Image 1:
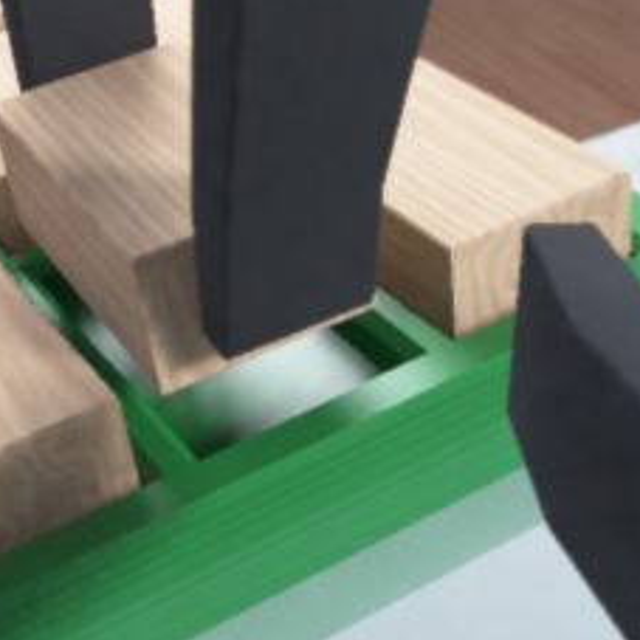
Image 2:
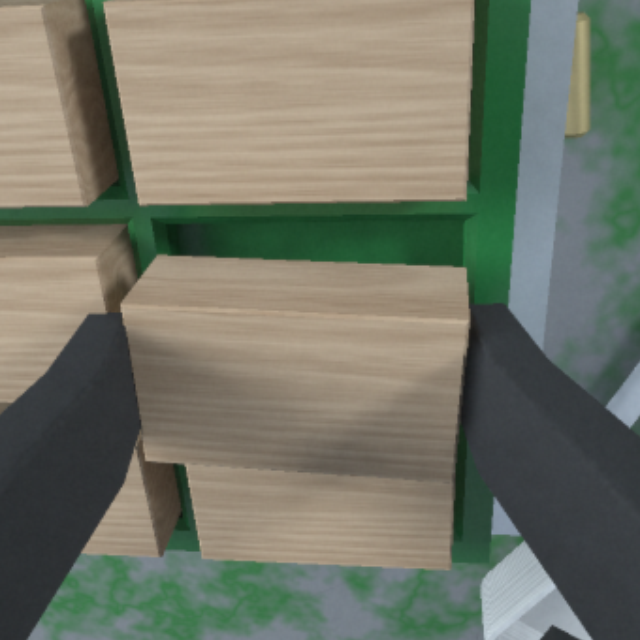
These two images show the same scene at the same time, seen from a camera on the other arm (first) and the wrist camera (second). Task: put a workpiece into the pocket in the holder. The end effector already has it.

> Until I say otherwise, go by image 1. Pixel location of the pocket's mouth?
[207, 306]
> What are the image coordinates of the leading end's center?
[184, 262]
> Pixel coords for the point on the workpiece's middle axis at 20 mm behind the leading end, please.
[159, 139]
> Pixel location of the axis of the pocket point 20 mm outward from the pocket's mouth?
[185, 189]
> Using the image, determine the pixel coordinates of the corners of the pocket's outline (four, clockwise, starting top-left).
[32, 267], [214, 194], [409, 351], [197, 450]
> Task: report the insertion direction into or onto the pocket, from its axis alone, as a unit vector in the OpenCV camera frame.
[0.13, 0.80, 0.59]
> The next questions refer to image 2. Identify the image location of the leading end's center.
[310, 338]
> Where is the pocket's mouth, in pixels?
[316, 307]
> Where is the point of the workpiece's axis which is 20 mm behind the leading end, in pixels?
[293, 396]
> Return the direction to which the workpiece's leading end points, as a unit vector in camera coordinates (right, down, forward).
[0.13, -0.52, 0.84]
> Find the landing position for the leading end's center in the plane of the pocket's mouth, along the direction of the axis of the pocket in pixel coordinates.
[316, 317]
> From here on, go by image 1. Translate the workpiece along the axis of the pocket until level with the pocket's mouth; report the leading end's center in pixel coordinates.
[194, 311]
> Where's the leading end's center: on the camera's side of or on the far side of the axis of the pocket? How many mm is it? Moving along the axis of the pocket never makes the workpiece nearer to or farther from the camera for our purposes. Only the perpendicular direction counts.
Camera's side, 1 mm
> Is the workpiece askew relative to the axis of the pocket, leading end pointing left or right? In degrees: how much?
Right, 0.5°
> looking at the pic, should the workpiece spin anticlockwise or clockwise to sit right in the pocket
anticlockwise
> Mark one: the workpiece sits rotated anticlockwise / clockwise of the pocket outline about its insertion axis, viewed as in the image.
clockwise
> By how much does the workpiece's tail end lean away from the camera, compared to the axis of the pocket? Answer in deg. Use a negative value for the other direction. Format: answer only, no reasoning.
+0.4
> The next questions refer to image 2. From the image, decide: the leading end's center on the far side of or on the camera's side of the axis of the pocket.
Far side
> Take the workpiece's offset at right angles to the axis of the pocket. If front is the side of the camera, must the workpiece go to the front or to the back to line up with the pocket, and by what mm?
To the front, 2 mm.
